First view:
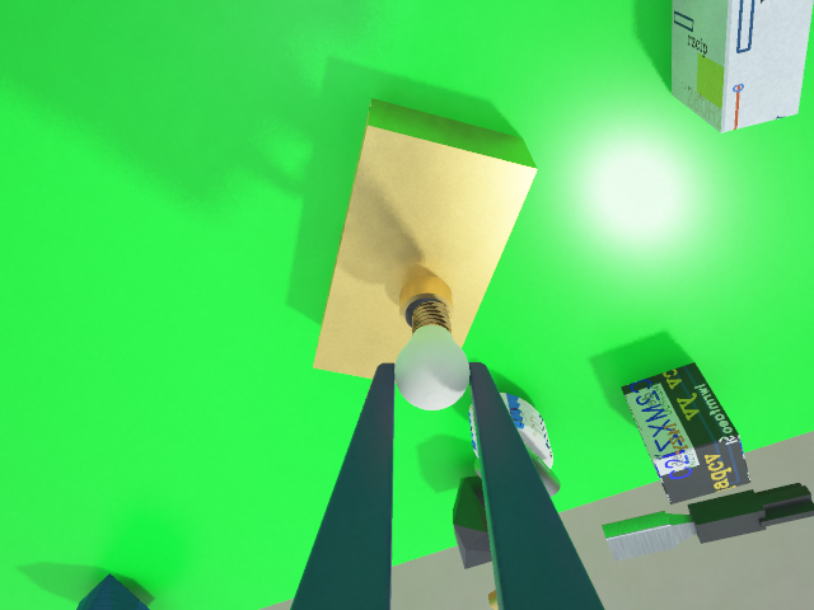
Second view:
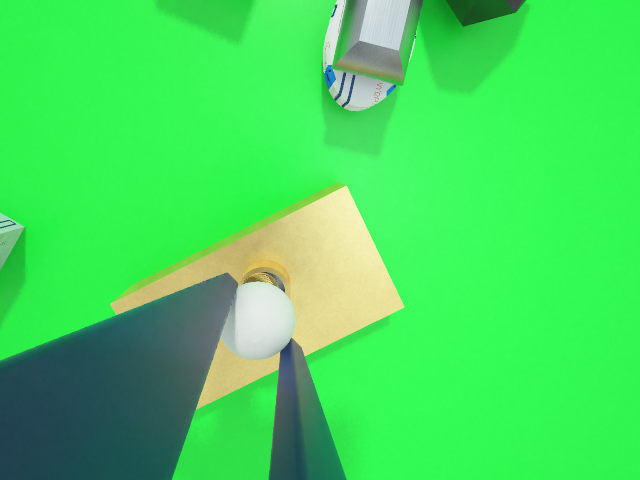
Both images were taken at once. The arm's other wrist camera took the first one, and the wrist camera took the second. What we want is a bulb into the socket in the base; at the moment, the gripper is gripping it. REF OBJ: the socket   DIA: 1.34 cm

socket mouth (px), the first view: (426, 315)
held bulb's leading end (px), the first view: (431, 315)
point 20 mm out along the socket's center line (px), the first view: (429, 359)
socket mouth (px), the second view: (264, 292)
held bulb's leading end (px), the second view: (260, 289)
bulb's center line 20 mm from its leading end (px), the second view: (257, 313)
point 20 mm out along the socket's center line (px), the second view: (260, 314)
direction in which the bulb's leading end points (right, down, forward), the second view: [-0.09, -0.22, 0.97]
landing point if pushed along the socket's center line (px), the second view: (260, 289)
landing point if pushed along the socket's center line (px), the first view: (431, 315)
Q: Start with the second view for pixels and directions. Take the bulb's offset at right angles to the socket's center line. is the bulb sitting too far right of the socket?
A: no
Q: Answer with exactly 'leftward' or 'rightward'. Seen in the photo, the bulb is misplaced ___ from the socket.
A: leftward
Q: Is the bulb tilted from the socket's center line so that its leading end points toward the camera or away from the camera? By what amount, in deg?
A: 1° toward
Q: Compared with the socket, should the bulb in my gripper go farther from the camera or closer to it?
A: It should go farther from the camera.
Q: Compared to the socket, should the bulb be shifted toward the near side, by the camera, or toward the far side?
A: Toward the far side, 0.8 mm.
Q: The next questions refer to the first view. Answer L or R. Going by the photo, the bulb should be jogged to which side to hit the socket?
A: L
